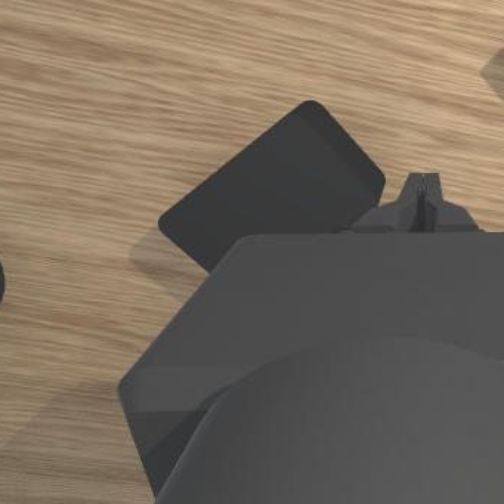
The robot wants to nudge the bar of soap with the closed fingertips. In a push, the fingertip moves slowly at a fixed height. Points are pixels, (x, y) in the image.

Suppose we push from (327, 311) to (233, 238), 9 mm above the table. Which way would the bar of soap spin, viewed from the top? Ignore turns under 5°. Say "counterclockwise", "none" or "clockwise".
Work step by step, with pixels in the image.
In the image, it goes mostly left.
The center of mass is at (278, 201). Projected to the push's height, it's at (281, 198).
The push's line passes below the center of mass.
Pushing left, below the center of mass, turns it clockwise.
Answer: clockwise
